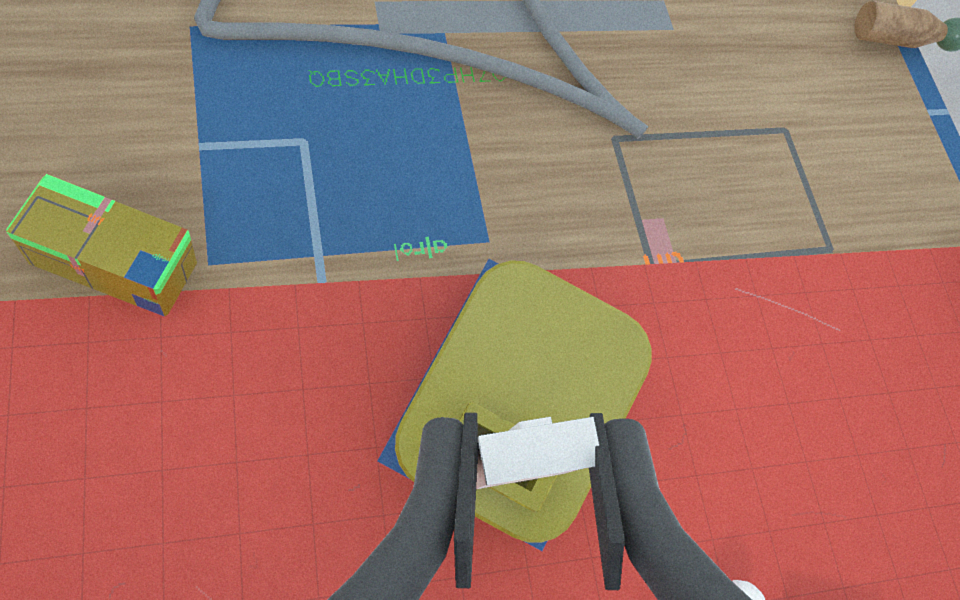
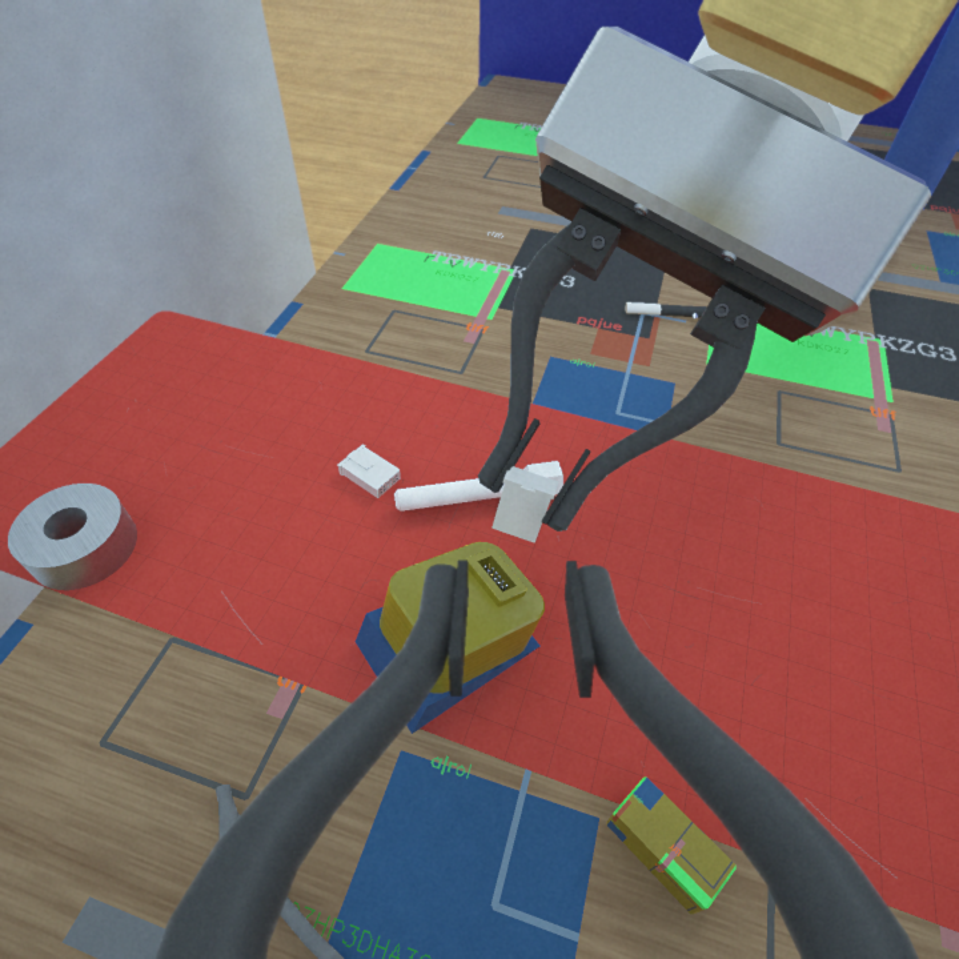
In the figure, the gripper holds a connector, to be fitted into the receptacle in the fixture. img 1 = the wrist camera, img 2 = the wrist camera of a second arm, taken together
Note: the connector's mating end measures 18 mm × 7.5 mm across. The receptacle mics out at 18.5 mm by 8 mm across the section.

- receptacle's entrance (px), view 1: (504, 457)
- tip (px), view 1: (516, 462)
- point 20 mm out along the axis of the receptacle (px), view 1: (512, 460)
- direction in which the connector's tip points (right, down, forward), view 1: [-0.11, 0.25, 0.96]
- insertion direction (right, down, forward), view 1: [-0.07, 0.14, 0.99]
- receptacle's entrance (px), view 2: (496, 573)
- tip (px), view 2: (515, 529)
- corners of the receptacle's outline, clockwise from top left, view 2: (477, 561), (491, 555), (516, 585), (502, 592)
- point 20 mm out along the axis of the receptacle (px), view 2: (510, 542)
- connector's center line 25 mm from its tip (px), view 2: (529, 486)
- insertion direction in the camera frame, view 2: [-0.25, 0.74, 0.63]
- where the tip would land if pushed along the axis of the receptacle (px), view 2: (496, 573)
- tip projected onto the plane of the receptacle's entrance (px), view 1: (503, 457)
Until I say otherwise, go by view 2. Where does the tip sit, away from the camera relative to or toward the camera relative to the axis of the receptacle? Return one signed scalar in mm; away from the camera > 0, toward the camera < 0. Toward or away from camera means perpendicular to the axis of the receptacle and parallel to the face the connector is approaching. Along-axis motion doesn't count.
0.0
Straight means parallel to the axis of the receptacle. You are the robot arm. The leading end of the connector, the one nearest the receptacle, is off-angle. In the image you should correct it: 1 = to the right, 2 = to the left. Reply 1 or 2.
2
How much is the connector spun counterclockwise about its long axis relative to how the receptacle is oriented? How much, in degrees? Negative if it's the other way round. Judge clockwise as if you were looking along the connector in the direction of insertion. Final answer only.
38
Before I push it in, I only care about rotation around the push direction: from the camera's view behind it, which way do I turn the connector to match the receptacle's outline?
Clockwise
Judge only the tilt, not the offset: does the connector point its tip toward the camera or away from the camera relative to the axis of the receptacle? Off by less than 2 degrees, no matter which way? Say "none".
away
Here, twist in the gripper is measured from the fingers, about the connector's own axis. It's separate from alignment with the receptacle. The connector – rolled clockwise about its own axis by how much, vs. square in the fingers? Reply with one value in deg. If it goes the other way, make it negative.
-11
